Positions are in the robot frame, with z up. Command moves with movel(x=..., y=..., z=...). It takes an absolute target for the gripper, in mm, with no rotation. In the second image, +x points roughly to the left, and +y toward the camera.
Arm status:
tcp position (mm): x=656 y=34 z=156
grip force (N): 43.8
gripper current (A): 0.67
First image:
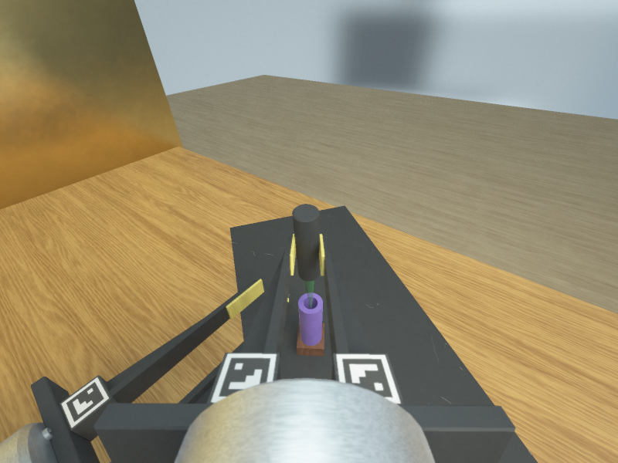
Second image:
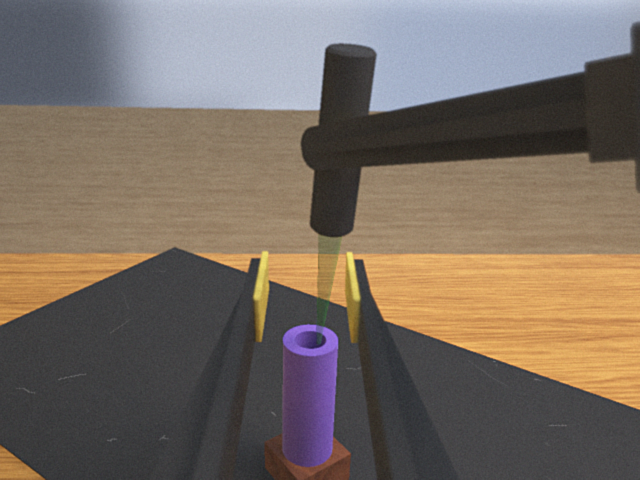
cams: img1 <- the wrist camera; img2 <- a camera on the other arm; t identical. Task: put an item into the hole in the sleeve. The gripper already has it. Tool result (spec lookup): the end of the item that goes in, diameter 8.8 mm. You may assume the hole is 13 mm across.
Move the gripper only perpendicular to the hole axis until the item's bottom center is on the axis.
movel(x=659, y=30, z=156)
